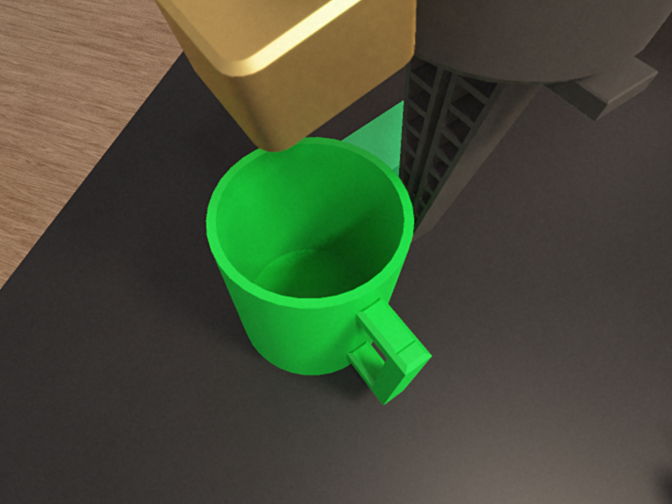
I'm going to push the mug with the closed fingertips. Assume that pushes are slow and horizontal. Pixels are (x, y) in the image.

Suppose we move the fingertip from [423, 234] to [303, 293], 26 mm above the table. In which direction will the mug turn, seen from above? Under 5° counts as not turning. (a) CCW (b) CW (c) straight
a
